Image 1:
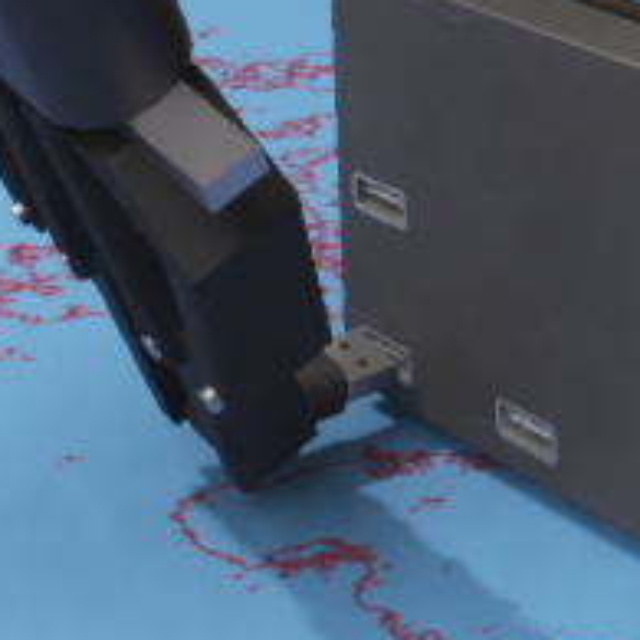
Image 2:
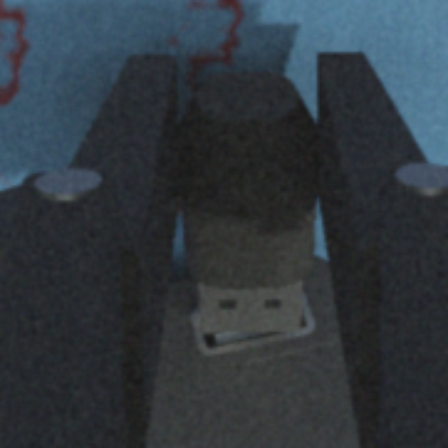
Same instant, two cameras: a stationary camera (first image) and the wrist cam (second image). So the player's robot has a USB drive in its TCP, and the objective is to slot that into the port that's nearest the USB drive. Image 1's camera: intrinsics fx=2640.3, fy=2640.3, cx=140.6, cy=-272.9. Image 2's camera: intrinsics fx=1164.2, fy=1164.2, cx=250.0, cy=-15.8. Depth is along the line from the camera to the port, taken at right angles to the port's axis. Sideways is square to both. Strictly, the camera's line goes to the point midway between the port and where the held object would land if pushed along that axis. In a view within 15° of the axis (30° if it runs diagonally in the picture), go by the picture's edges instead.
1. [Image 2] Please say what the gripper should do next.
Roll the USB drive 13.2 degrees counterclockwise, as seen from its tail end. Shift the USB drive 0.8 mm to the far side. Then push it straight in.
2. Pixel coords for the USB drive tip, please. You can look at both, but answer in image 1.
[377, 355]
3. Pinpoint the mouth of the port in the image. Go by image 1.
[385, 355]
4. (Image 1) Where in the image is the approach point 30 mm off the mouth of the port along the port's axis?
[246, 406]
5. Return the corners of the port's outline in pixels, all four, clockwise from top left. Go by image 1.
[361, 329], [407, 353], [408, 381], [362, 356]
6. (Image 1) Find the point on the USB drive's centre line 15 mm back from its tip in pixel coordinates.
[309, 380]
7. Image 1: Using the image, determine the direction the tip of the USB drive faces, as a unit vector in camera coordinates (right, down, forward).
[0.83, -0.16, 0.54]
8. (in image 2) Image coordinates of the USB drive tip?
[250, 316]
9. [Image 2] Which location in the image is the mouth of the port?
[252, 320]
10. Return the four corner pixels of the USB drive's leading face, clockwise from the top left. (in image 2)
[201, 302], [299, 300], [301, 332], [200, 333]
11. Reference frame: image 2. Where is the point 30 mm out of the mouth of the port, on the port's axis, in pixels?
[250, 153]
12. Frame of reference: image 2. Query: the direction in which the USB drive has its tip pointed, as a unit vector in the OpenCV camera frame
[0.01, 0.78, 0.63]
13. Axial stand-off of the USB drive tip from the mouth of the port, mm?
1.9 mm
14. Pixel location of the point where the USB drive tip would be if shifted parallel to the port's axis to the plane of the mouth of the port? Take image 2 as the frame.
[250, 326]
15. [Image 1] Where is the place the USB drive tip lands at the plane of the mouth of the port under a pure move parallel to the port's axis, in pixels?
[386, 352]
